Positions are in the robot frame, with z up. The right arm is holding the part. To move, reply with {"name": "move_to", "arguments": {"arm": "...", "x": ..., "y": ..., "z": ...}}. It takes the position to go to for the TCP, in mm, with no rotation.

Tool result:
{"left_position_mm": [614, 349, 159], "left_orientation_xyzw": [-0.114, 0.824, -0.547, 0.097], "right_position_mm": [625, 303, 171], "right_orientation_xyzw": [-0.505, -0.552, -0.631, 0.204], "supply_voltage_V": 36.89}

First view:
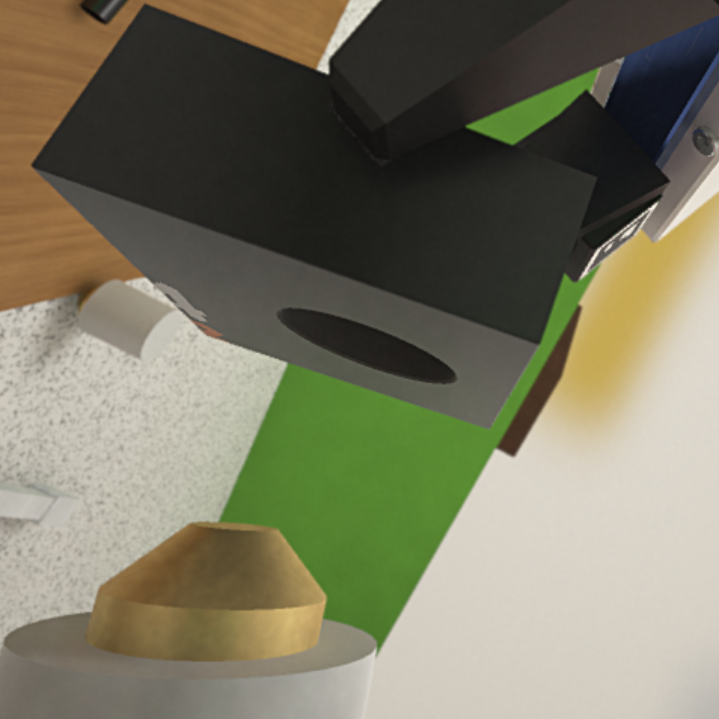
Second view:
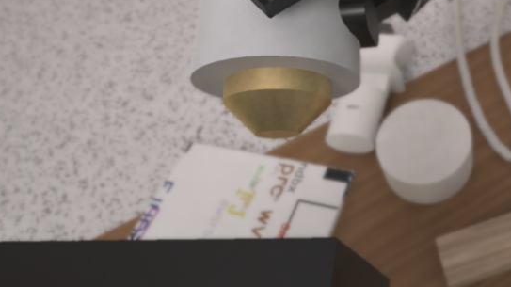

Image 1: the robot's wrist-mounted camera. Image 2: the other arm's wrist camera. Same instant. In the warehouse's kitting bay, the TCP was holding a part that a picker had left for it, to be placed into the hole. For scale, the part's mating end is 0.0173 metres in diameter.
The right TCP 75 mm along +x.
{"name": "move_to", "arguments": {"arm": "right", "x": 700, "y": 303, "z": 171}}
